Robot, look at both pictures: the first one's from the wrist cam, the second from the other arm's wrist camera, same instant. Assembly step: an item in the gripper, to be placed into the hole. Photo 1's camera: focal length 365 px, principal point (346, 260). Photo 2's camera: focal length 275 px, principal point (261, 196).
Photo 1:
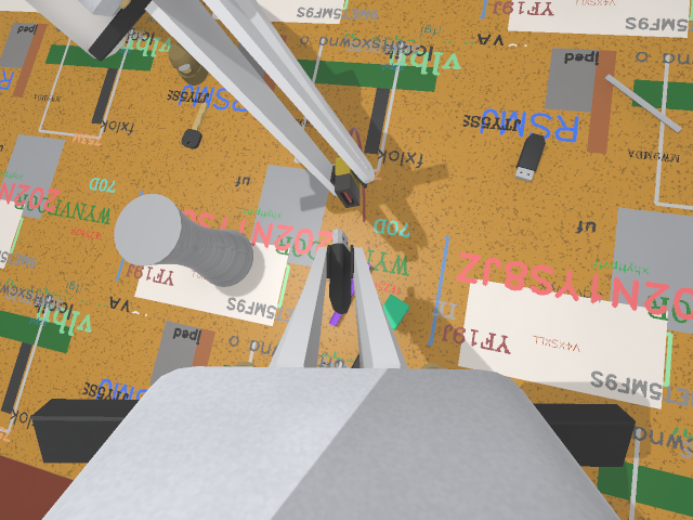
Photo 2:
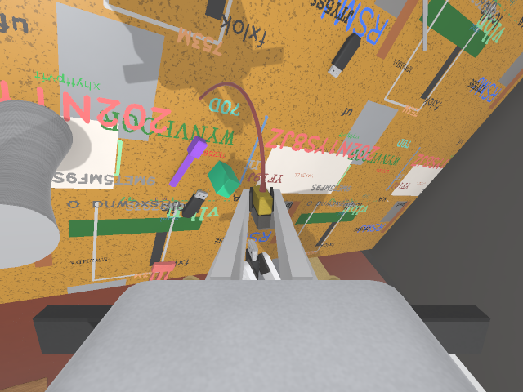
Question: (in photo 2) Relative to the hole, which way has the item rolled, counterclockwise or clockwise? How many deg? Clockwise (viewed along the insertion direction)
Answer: Clockwise, 2°

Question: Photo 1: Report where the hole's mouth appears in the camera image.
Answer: (347, 198)

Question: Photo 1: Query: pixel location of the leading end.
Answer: (341, 234)

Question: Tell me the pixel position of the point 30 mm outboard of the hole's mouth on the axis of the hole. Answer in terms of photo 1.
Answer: (347, 246)

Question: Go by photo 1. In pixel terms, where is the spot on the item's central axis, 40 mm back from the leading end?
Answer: (340, 305)

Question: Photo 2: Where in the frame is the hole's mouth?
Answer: (260, 220)

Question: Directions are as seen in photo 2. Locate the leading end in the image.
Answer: (253, 245)

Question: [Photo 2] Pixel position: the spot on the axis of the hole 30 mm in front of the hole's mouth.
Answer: (257, 253)

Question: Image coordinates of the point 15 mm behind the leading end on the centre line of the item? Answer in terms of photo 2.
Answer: (252, 260)

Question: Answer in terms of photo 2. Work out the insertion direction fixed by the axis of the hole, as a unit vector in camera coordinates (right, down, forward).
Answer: [0.07, -0.87, -0.49]

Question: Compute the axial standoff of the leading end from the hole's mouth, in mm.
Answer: 21.9 mm

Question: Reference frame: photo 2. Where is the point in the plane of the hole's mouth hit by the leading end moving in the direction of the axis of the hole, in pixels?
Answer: (255, 220)

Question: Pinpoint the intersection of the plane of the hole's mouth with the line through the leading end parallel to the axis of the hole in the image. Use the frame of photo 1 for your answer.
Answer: (341, 200)
